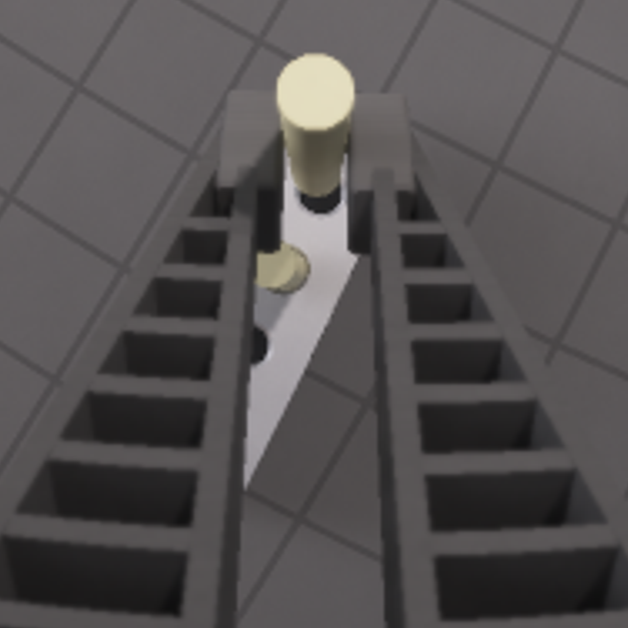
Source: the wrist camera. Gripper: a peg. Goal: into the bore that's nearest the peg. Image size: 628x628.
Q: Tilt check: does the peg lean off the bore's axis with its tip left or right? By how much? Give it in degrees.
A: 1 degree left

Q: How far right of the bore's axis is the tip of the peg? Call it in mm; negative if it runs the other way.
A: 0

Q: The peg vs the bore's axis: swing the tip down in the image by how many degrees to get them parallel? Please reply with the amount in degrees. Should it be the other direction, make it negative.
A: -1
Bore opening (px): (320, 192)
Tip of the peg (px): (316, 171)
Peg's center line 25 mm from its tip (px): (316, 148)
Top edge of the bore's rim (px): (320, 171)
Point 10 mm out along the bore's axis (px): (319, 187)
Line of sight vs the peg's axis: 7 degrees

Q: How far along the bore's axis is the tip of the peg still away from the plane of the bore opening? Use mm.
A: Can't tell exactly from nearly end-on: about 32 to 54 mm. A side view would help.
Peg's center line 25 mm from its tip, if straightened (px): (312, 151)
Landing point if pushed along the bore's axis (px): (321, 192)
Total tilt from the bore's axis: 1 degree
